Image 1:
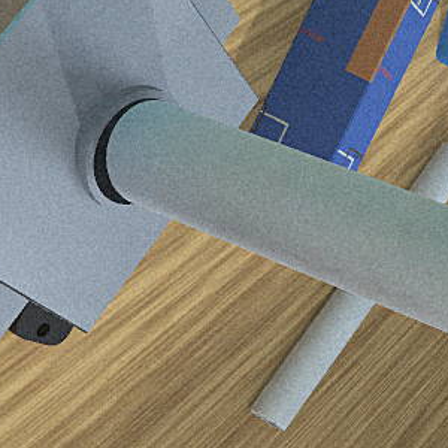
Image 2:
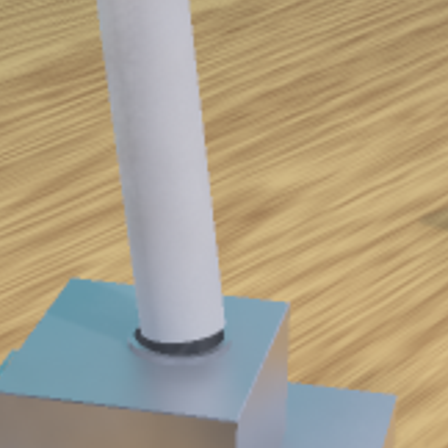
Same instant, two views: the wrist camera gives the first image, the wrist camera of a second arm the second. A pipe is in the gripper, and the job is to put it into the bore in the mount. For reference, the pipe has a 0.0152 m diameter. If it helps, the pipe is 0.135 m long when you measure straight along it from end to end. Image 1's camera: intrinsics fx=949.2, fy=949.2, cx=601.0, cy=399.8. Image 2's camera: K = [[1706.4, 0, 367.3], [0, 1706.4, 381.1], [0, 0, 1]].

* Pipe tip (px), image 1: [151, 153]
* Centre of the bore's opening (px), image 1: [139, 152]
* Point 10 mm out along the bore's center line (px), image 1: [195, 181]
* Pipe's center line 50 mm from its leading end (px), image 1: [442, 266]
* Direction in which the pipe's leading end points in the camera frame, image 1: [-0.88, -0.37, 0.29]
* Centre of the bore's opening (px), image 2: [179, 334]
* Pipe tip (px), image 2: [183, 326]
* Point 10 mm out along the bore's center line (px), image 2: [179, 284]
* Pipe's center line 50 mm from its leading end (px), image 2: [149, 51]
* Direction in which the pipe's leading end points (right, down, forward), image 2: [0.07, 0.91, 0.40]
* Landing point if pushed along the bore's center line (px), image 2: [183, 332]
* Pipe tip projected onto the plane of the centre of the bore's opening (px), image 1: [144, 149]
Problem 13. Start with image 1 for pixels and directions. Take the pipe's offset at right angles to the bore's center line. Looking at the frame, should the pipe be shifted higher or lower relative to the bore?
Lower
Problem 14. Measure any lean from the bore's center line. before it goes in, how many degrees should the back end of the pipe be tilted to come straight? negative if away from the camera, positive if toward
-7°
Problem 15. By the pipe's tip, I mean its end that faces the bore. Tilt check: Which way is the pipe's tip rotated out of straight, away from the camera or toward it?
The tip is rotated 7° away from the camera.
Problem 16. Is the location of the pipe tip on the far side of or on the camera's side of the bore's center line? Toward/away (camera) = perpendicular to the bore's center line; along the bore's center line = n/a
Far side
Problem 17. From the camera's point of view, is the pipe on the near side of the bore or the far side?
The far side.
